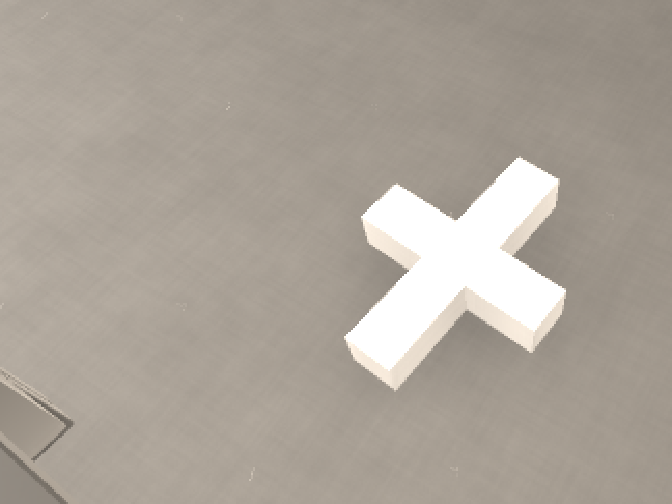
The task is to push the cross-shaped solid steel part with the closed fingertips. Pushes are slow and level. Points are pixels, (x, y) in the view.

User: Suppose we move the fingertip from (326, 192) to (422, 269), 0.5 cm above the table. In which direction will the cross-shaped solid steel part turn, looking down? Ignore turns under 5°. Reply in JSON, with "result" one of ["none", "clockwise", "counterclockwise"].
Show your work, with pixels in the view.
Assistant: In the view, it goes mostly right.
The center of mass is at (461, 265). Projected to the push's height, it's at (462, 272).
The push's line passes below the center of mass.
Pushing right, below the center of mass, turns it counterclockwise.
Answer: {"result": "counterclockwise"}
